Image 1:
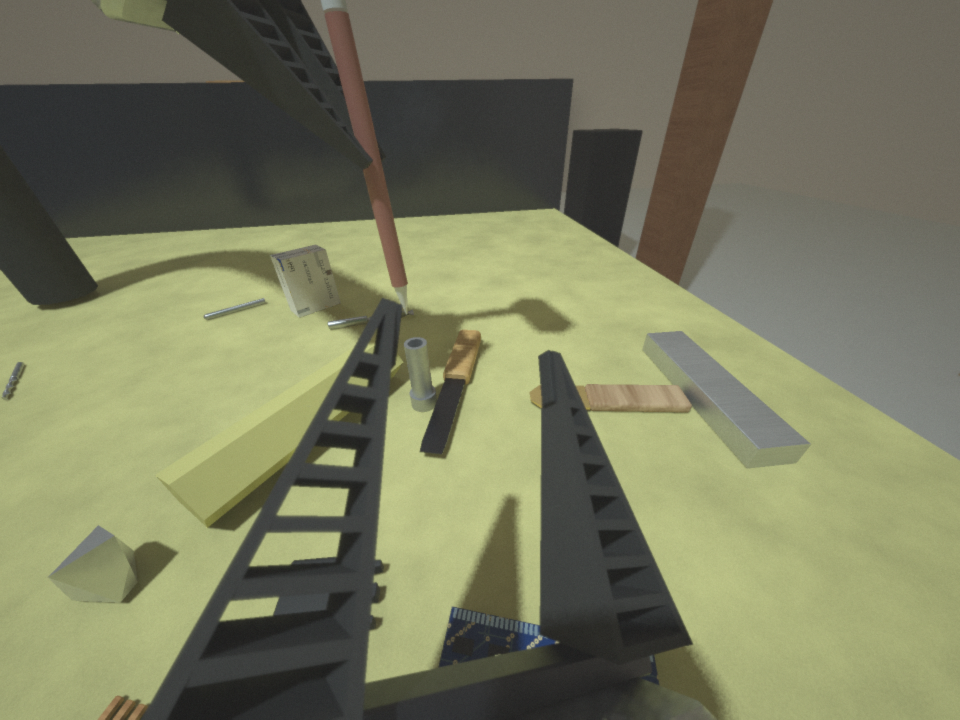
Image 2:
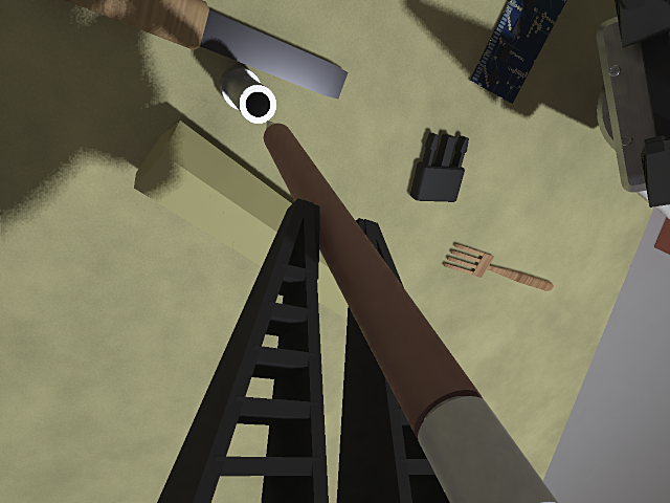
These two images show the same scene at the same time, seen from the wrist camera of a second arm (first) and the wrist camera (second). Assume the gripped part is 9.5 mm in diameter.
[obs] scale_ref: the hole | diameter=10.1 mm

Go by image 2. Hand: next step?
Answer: Tilt the gripped part's rear end 2° right and 4° up in the image, pivoting on its leading end. Move the gripped part 0.5 mm right and 2.5 mm up in the image. Then slide it straight in.
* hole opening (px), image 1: (415, 343)
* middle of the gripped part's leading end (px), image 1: (406, 314)
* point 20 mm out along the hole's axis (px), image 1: (411, 316)
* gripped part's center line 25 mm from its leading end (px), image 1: (397, 275)
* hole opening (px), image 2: (258, 104)
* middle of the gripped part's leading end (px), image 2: (268, 121)
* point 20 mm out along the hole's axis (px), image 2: (268, 113)
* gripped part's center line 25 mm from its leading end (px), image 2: (281, 142)
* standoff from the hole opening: 21.6 mm
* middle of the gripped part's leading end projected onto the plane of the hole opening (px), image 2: (257, 110)
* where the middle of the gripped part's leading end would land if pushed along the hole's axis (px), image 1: (411, 343)
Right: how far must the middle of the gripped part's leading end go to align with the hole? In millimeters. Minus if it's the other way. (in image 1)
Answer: 2.5
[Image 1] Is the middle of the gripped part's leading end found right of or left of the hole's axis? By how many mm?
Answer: 2.5 mm left
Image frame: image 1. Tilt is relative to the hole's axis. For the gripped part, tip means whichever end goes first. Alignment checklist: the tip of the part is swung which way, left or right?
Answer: right
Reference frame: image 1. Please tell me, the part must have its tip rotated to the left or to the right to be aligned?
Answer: To the left.
